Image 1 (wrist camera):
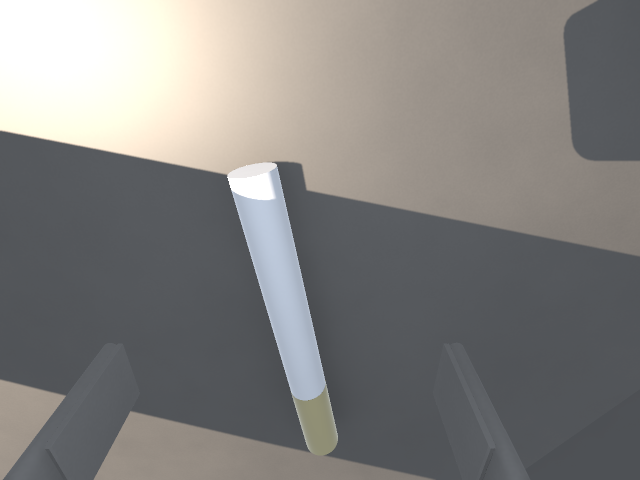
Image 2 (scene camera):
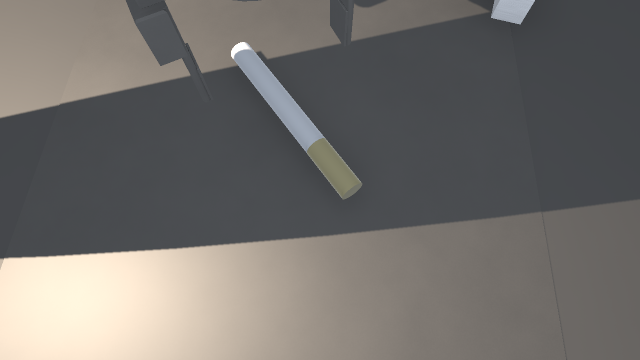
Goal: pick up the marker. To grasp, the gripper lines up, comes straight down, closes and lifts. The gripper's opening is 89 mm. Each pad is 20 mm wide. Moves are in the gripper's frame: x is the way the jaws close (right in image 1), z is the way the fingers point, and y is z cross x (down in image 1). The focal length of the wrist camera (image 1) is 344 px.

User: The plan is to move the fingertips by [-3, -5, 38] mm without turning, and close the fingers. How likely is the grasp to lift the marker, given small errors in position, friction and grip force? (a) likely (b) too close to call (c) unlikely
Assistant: a

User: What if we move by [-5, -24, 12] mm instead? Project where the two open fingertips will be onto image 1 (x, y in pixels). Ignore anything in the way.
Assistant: [114, 276] and [420, 276]

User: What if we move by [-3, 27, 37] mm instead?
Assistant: [184, 344] and [394, 344]

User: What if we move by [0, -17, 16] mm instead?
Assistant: [143, 290] and [430, 290]

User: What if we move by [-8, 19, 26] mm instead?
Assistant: [156, 350] and [388, 350]

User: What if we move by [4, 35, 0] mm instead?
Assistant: [170, 442] and [433, 442]

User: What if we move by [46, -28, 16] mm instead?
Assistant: [292, 256] and [592, 256]
